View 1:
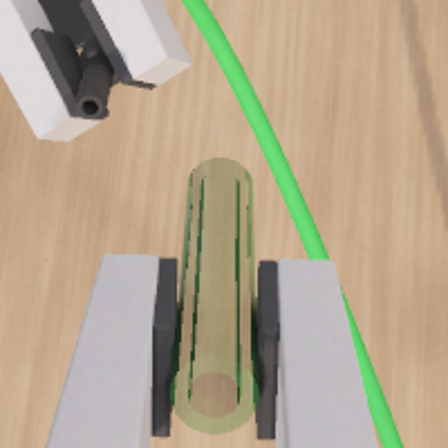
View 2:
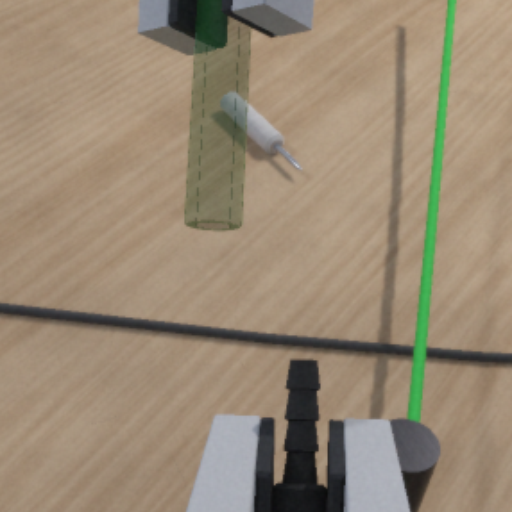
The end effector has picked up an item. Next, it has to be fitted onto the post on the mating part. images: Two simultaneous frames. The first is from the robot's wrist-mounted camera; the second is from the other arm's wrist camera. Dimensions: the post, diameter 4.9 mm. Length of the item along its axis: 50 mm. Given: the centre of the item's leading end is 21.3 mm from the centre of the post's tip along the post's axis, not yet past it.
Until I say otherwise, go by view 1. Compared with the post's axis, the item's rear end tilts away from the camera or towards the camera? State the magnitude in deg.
0°
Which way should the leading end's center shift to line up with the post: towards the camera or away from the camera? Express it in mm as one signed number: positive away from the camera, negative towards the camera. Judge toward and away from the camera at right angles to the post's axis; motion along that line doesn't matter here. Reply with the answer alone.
-0.1
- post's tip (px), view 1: (90, 107)
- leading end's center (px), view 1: (220, 187)
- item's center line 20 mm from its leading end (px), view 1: (218, 257)
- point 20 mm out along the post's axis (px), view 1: (75, 162)
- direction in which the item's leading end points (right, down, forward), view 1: [0.01, -0.26, 0.96]
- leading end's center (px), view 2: (213, 225)
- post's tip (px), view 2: (303, 360)
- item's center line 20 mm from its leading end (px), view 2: (219, 103)
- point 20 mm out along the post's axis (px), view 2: (308, 220)
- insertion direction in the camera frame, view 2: [-0.03, 0.97, -0.26]
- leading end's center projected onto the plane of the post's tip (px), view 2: (205, 363)
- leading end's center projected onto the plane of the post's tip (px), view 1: (221, 126)
